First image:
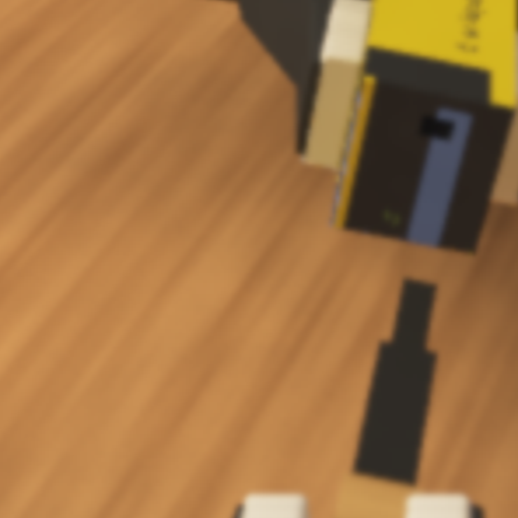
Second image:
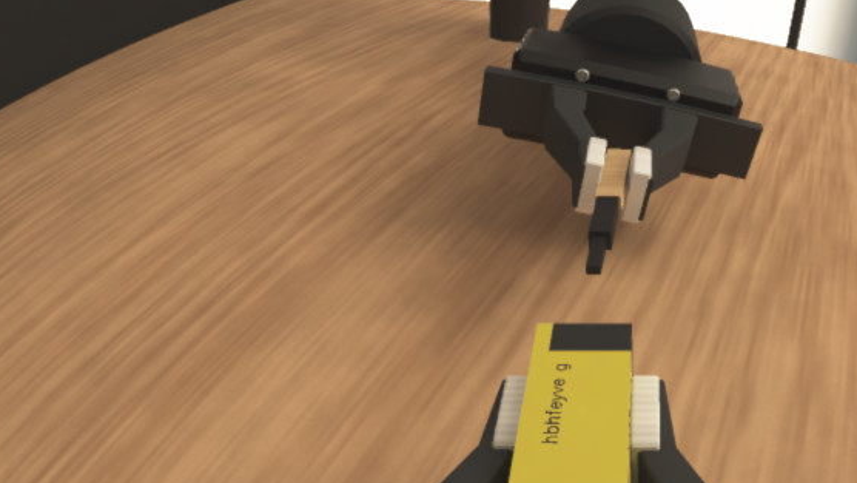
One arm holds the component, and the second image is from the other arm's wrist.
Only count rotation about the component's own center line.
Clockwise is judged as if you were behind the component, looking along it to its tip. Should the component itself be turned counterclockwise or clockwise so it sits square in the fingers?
counterclockwise
